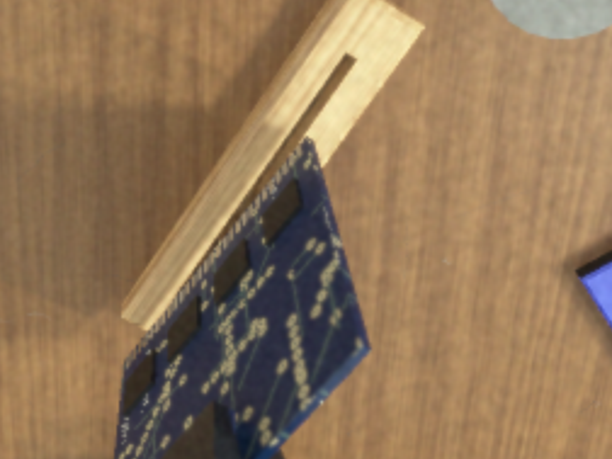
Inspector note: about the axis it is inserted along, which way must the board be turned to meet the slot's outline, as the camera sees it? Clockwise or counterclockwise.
counterclockwise
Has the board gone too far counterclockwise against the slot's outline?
No
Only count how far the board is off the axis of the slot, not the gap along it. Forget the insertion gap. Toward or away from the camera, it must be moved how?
Toward the camera
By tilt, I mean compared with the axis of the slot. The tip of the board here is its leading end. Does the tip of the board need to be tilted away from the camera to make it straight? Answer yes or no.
yes
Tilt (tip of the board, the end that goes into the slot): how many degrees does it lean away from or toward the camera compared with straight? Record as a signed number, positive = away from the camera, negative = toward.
-4°
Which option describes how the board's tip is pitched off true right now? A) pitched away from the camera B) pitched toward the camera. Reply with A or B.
B
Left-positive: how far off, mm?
8.4 mm
